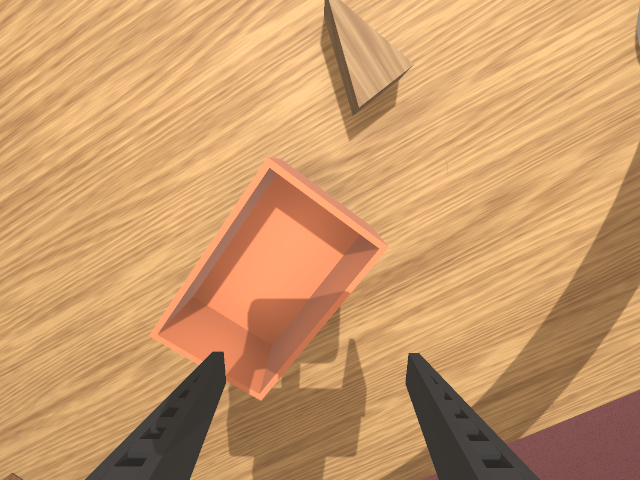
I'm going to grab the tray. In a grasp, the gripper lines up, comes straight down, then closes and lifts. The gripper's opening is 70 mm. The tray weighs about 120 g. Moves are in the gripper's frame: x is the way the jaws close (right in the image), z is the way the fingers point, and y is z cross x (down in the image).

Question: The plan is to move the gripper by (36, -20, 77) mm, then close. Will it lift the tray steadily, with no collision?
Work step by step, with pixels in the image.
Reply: Open fingertips: (318, 255) and (429, 256)
Their height above the table: 47 mm
Way in: clear.
The fingers overlap it by 10 mm from their tips.
Width at the pads: 16 mm
Once gripped, the pads press on it head-on.
Weight: about 120 g
Center of mass: (272, 272), 70 mm horizontally from the middle of where it's gripped
The pads can hold that.
Answer: Yes

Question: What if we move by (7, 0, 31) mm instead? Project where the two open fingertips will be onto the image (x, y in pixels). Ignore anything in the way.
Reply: (260, 323) and (403, 325)

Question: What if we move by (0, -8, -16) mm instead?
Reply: (208, 380) and (423, 382)

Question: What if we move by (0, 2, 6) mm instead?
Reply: (229, 360) and (400, 361)

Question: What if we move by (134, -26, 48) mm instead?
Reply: (505, 263) and (636, 265)

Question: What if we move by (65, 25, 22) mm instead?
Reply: (378, 380) and (522, 381)

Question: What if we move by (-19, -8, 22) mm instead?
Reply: (196, 319) and (351, 320)

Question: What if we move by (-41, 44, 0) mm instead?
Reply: (134, 454) and (300, 455)
